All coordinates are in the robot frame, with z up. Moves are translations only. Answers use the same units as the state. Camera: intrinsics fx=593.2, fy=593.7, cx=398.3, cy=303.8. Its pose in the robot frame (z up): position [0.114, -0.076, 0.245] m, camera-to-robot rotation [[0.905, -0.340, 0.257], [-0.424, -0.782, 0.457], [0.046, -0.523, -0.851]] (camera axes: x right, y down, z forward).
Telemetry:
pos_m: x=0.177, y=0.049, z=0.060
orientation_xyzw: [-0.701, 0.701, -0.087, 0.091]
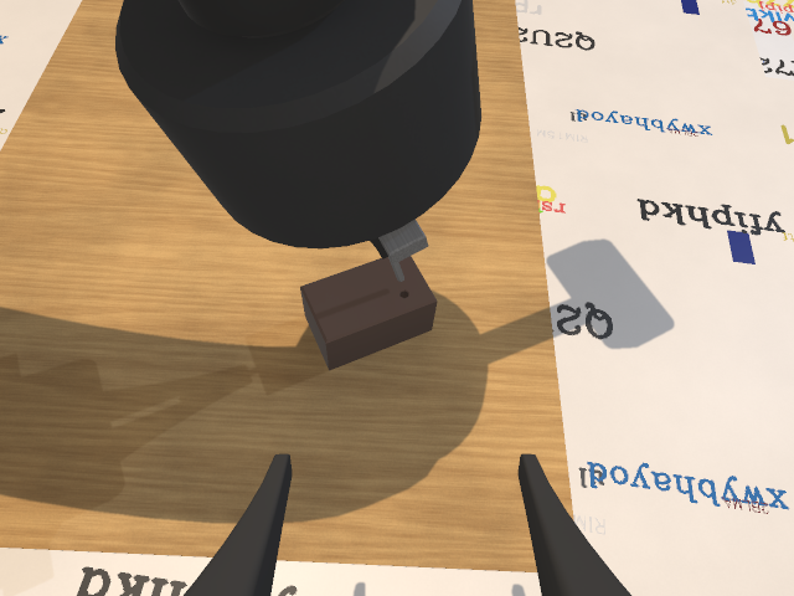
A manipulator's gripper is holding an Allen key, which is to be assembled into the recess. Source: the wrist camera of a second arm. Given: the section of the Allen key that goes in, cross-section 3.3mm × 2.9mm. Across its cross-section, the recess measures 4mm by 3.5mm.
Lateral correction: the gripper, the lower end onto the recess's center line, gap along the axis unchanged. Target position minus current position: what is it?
x=0.000, y=-0.004, z=0.000
